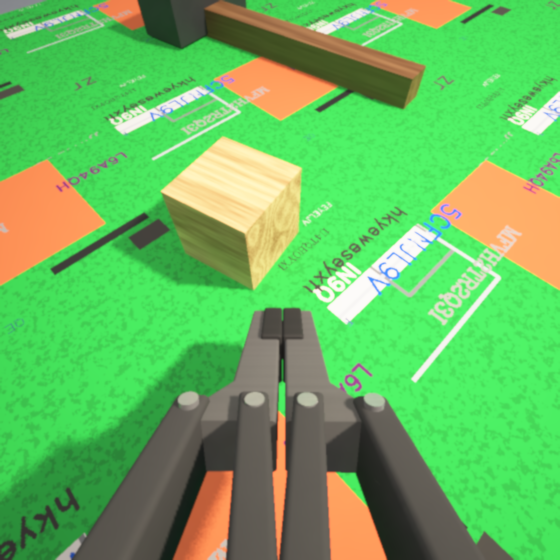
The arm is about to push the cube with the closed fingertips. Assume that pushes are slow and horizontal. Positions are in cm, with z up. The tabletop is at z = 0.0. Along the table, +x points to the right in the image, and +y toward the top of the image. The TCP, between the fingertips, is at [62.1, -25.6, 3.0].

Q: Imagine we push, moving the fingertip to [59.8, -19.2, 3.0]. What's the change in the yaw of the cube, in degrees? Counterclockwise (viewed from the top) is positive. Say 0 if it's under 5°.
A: -12

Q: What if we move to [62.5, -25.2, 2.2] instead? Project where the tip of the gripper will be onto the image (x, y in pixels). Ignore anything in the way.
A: [291, 326]

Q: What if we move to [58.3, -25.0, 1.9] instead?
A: [189, 325]

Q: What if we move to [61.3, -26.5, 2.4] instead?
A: [261, 355]

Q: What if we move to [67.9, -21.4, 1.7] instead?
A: [404, 257]

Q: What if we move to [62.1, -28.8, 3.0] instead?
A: [283, 419]

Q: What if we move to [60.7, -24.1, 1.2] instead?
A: [249, 314]

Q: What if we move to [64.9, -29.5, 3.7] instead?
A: [375, 438]
